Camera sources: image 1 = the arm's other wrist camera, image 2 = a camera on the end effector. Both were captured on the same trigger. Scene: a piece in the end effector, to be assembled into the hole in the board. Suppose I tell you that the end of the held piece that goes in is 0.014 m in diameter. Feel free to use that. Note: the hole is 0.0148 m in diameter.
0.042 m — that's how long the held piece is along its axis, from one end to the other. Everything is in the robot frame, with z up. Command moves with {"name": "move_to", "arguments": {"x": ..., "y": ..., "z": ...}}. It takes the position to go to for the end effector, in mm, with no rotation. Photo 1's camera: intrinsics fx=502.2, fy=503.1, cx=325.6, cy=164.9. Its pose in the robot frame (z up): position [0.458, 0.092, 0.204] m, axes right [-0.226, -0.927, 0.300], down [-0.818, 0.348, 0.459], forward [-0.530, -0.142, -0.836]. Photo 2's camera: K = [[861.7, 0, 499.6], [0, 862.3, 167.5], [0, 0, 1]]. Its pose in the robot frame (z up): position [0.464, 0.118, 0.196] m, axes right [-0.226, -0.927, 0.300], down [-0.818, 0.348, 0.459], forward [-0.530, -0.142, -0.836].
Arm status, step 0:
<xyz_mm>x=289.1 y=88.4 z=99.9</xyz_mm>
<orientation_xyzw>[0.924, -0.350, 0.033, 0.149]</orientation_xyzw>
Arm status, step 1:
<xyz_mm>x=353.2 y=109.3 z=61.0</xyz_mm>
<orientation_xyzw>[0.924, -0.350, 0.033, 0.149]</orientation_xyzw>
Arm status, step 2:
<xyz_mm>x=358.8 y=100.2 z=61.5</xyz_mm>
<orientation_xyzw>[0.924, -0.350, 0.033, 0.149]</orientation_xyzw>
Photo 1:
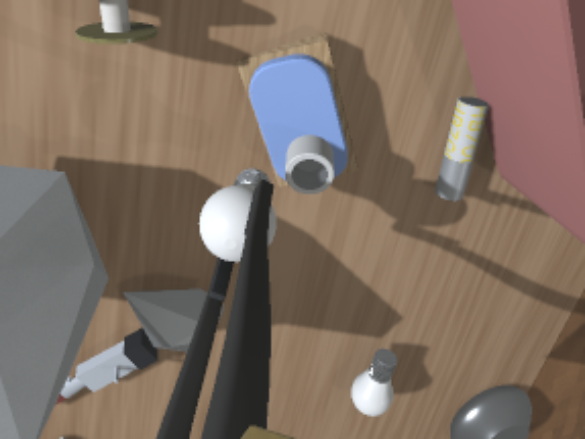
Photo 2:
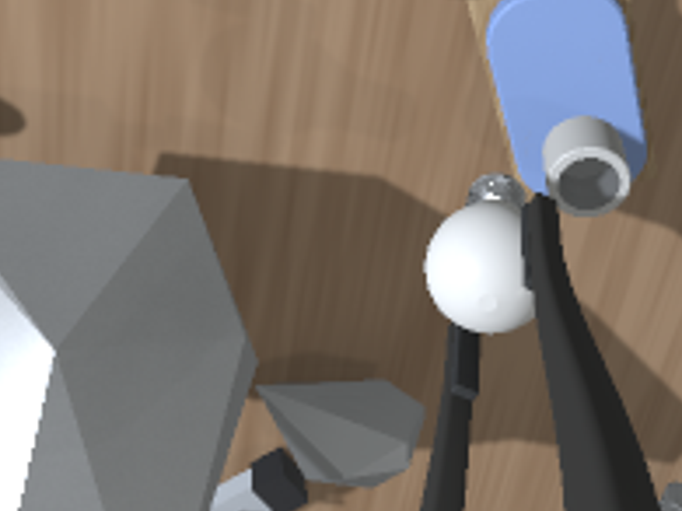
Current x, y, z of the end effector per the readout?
x=358.8 y=100.2 z=61.5
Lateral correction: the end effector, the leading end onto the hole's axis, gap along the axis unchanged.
{"name": "move_to", "arguments": {"x": 352.6, "y": 80.4, "z": 67.6}}
